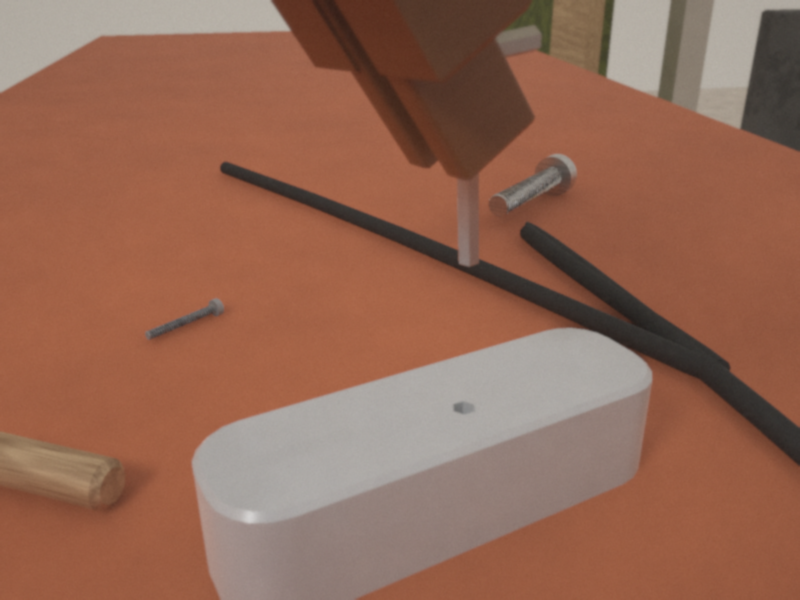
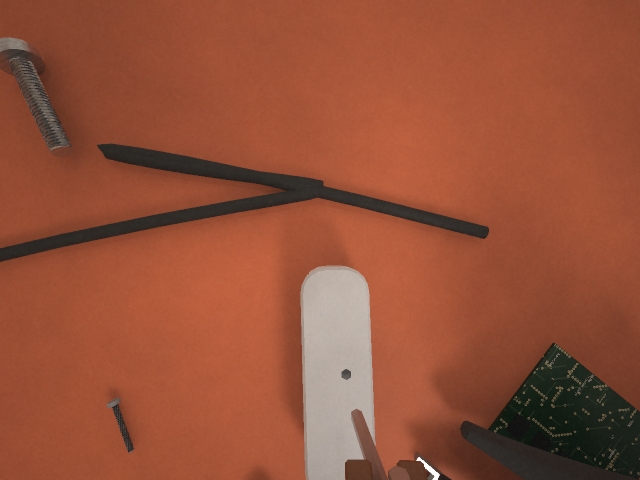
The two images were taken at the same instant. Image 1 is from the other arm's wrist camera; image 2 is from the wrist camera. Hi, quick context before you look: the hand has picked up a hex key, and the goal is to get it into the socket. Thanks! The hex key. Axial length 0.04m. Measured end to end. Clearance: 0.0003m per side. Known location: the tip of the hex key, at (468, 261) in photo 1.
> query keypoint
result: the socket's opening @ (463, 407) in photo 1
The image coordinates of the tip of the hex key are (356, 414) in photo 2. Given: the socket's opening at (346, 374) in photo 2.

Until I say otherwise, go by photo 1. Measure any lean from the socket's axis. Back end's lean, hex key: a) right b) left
b

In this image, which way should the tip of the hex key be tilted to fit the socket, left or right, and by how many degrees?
Left, 2 degrees

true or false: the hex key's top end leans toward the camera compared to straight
true

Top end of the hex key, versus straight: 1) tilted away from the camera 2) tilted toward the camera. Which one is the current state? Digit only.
2

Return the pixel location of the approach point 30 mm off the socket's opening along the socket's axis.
(468, 271)

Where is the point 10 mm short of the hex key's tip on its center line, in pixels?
(468, 212)

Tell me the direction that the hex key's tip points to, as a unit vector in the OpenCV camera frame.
[0.06, 0.84, 0.55]

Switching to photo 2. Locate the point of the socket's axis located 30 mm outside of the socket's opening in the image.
(355, 410)

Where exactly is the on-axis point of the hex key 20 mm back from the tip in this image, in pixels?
(373, 464)

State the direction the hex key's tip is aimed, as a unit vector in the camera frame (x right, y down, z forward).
[-0.10, -0.05, 0.99]

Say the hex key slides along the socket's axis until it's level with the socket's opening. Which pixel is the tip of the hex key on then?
(346, 374)

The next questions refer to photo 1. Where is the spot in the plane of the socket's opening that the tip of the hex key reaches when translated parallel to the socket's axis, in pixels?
(463, 407)

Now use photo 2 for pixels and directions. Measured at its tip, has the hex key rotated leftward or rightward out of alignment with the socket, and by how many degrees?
Leftward, 4°
